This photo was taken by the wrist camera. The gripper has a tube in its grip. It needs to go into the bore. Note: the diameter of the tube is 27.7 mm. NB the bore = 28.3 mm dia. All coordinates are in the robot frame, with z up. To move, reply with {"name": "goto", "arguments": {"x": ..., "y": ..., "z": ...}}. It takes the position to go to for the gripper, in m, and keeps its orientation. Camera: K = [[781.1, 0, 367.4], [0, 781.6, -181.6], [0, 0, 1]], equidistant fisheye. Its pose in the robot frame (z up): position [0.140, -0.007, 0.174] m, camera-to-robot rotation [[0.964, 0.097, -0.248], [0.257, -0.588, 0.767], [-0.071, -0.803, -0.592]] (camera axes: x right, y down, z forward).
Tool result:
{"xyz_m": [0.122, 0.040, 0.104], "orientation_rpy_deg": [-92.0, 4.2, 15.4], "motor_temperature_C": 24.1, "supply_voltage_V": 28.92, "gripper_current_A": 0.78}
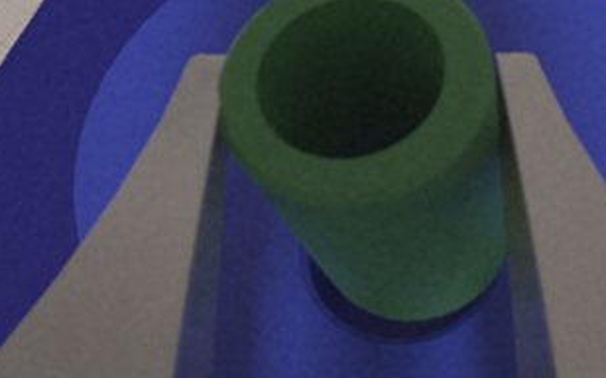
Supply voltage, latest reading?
28.92 V

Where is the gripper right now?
[0.122, 0.040, 0.104]
